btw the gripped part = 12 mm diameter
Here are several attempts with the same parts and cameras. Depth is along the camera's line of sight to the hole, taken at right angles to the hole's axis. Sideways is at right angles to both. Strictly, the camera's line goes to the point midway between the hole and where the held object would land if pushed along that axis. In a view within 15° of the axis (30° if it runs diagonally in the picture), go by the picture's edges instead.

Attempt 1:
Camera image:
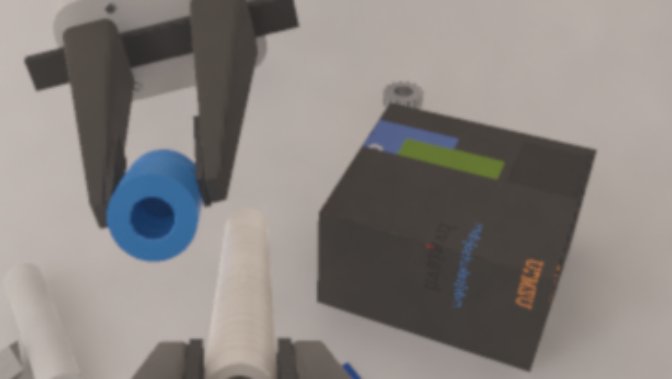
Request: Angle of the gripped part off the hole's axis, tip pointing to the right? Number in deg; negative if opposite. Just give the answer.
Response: 1
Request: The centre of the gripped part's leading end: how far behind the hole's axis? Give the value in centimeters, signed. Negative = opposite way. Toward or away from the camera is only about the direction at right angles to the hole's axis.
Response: -0.59
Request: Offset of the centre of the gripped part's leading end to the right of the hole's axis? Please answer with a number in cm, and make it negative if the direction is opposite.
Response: 2.72
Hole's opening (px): [152, 218]

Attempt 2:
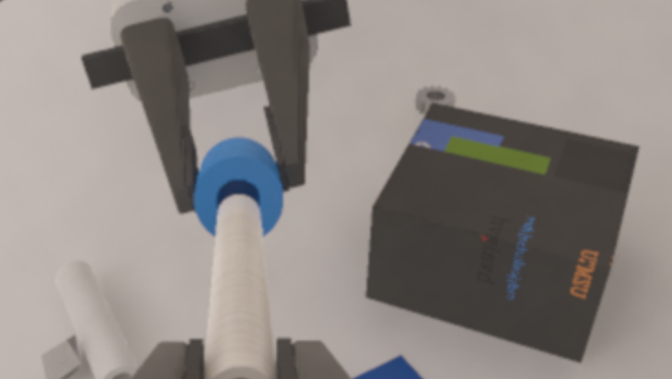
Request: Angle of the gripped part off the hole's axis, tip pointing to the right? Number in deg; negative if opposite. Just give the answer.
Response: 0
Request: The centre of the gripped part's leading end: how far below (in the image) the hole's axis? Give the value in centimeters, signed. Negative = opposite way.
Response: 0.00
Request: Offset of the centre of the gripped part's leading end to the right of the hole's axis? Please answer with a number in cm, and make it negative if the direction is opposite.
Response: 0.00
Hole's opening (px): [238, 200]

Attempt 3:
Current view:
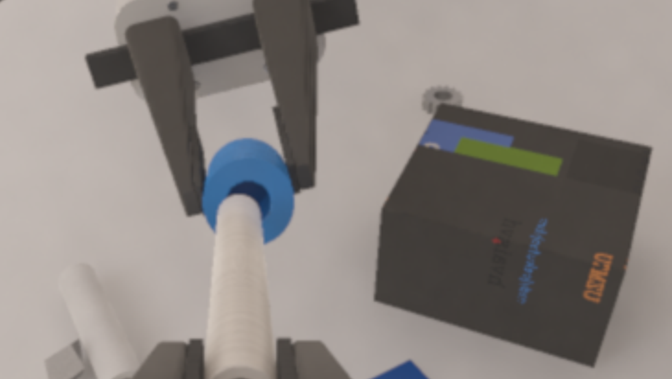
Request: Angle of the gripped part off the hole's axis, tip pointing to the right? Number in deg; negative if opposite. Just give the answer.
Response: 0
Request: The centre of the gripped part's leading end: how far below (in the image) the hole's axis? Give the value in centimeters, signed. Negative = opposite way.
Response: 0.07
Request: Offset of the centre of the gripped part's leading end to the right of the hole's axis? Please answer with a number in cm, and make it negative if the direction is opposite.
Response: -0.28
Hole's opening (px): [248, 203]

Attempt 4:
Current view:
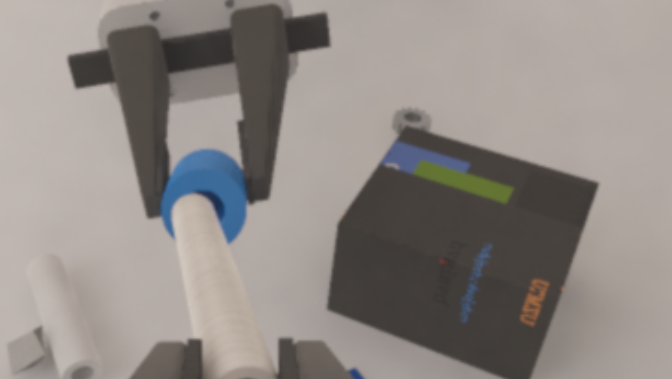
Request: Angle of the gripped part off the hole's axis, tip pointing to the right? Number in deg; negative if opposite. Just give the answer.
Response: -7
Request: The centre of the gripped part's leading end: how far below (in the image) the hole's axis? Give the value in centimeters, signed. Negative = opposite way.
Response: -0.62
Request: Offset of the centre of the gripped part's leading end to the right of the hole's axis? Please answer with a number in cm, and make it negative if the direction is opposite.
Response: -0.18
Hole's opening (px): [203, 210]

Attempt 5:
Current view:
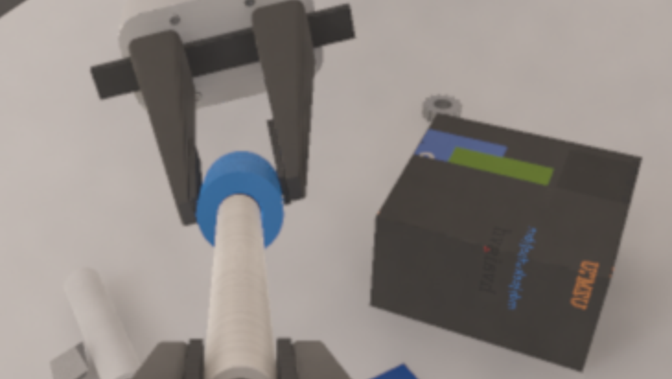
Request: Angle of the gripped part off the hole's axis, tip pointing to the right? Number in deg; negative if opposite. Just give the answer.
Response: -1
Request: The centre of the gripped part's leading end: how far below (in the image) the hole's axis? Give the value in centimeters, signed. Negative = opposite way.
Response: -0.55
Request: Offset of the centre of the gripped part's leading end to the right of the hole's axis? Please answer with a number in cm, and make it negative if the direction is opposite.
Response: 0.00
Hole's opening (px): [240, 214]

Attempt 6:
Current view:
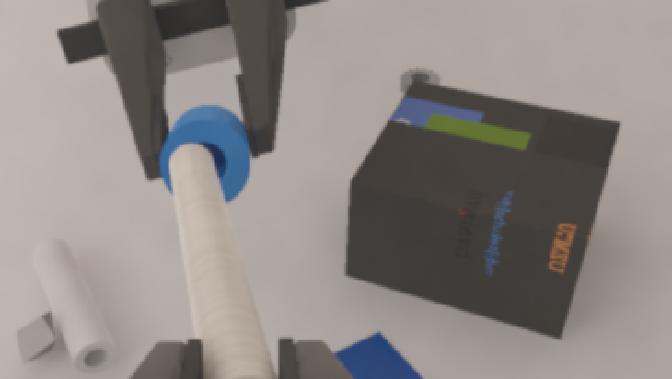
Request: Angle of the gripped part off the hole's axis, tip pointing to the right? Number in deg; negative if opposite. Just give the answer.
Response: -7
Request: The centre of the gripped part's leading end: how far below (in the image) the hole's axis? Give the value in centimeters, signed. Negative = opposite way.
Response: -0.38
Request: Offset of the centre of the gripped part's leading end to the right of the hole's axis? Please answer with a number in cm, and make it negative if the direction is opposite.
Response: -0.31
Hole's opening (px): [205, 164]

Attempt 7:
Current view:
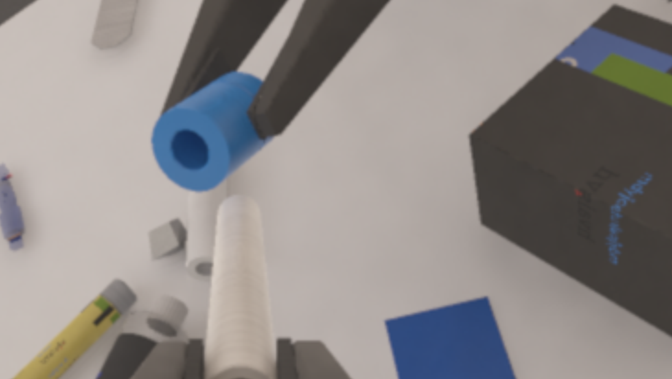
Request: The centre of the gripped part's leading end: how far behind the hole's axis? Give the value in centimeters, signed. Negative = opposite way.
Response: -1.08
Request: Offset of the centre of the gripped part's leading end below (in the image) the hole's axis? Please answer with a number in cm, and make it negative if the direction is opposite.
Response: 2.37
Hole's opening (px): [189, 150]

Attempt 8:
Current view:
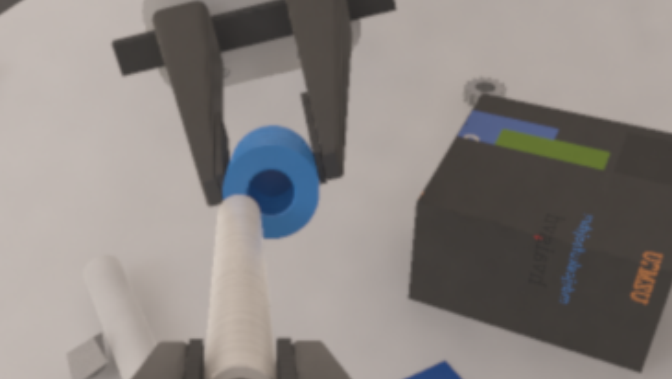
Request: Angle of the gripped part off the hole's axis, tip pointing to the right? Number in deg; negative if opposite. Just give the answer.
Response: -3
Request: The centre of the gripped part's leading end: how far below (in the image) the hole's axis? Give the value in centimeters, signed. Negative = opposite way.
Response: 0.66
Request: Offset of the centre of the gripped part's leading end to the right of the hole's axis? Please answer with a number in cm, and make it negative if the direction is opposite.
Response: -0.89
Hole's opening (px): [271, 192]
